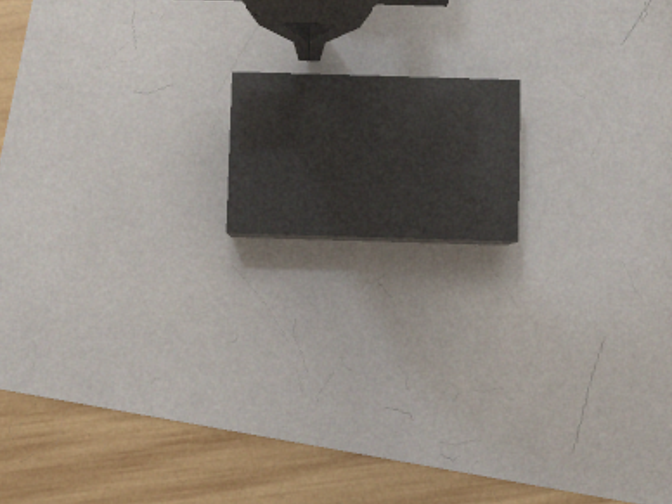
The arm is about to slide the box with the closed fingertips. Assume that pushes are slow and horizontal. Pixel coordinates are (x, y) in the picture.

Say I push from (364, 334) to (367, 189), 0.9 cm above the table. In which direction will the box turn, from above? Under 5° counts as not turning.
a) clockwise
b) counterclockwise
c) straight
c

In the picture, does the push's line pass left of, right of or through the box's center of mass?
Through it

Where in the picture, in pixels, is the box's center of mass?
(372, 160)

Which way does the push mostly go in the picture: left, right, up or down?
up
